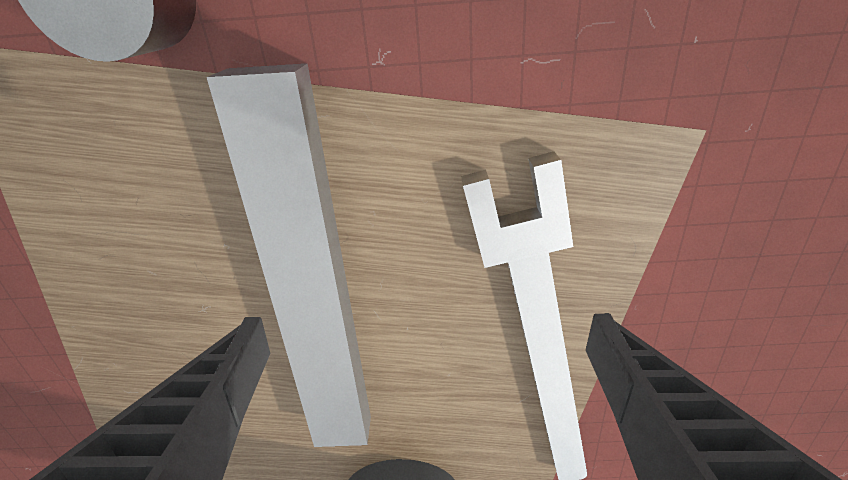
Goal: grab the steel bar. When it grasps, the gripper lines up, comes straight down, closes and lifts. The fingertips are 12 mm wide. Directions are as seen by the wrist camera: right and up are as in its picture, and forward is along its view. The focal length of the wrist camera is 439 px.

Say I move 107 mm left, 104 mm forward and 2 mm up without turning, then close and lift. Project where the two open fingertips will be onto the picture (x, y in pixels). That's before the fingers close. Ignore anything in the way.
(138, 289) and (319, 287)

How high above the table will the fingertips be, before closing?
4 mm

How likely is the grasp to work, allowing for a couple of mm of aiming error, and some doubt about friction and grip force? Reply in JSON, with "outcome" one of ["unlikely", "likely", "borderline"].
{"outcome": "unlikely"}
